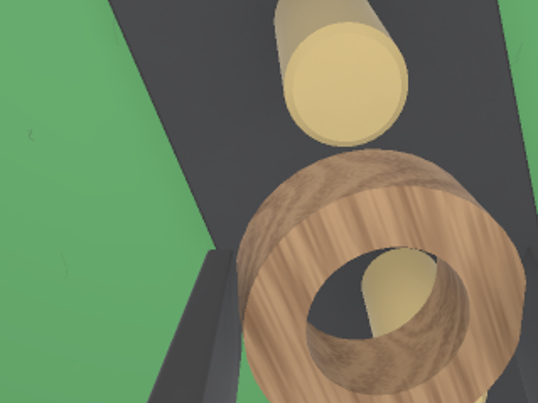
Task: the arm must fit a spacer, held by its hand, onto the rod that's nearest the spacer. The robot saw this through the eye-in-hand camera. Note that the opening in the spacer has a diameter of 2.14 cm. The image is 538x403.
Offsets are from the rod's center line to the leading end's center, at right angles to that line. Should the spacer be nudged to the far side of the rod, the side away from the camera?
No
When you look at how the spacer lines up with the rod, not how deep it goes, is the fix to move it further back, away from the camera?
No
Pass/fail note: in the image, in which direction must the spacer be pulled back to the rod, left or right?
Right
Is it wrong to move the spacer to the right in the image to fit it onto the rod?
No
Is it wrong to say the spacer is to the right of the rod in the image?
Yes
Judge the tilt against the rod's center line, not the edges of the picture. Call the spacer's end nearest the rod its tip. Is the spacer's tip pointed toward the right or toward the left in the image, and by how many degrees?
Toward the left, 6°
